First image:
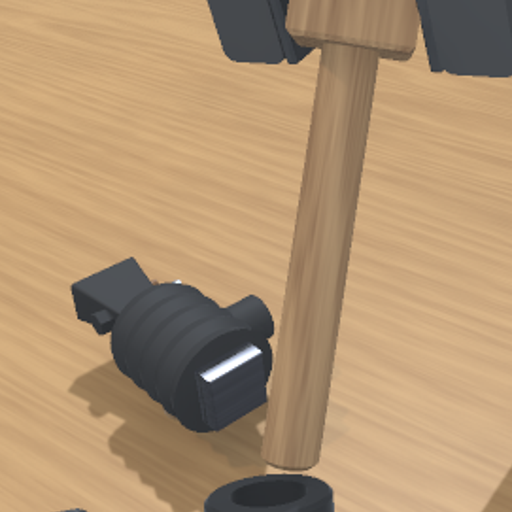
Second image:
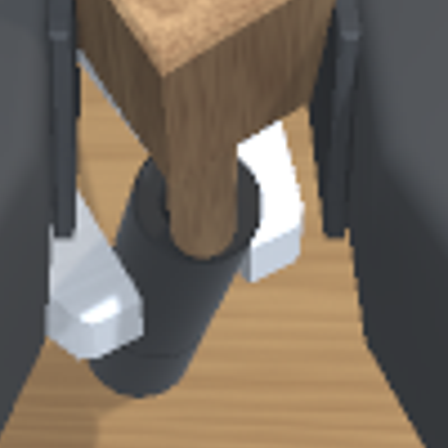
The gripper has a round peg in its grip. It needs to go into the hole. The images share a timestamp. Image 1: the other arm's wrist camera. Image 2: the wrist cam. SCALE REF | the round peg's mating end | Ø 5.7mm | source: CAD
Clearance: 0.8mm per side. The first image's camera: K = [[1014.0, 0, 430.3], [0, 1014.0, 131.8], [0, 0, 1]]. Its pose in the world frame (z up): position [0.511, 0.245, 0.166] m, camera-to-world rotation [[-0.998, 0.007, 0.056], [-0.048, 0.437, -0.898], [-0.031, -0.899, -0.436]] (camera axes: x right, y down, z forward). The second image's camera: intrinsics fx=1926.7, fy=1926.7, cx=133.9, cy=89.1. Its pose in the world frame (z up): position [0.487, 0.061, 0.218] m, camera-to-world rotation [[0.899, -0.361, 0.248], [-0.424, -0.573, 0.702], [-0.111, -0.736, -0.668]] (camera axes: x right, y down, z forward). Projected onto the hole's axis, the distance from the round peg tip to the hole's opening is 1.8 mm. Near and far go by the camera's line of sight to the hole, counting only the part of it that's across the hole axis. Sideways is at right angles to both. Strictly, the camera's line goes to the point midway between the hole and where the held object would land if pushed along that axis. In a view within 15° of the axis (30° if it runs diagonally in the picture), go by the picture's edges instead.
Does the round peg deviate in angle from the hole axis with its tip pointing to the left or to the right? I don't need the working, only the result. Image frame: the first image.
left

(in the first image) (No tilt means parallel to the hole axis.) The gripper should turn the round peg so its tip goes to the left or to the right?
So the tip goes to the right.

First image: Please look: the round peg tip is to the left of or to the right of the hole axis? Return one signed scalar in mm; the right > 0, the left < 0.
2

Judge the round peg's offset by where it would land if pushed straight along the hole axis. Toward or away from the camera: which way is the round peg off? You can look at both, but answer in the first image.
Away from the camera

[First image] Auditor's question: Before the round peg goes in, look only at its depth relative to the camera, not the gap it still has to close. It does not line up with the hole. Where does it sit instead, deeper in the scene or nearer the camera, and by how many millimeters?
Deeper in the scene, 3 mm

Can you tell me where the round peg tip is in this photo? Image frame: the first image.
(289, 463)

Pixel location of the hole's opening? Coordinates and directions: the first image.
(269, 493)

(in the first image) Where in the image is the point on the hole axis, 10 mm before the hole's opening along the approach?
(265, 386)

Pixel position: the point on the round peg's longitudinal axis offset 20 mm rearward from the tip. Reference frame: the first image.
(319, 258)

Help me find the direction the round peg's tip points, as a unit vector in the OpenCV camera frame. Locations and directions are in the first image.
[-0.15, 0.99, -0.02]

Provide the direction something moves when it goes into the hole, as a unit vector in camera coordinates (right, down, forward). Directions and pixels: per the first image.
[0.04, 1.00, -0.01]

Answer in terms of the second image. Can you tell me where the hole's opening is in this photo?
(198, 199)

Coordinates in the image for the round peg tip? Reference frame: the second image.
(202, 228)

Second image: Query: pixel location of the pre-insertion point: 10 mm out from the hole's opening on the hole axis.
(215, 157)

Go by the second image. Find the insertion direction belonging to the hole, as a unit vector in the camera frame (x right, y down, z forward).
[-0.12, 0.42, 0.90]

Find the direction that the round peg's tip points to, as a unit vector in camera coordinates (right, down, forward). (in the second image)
[0.04, 0.33, 0.94]

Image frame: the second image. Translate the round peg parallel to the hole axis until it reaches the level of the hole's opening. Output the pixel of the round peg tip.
(199, 235)

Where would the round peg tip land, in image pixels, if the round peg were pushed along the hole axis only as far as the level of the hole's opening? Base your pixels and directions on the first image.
(289, 481)

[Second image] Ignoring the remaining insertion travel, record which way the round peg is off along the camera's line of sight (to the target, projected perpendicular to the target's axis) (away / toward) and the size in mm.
Toward, 3 mm
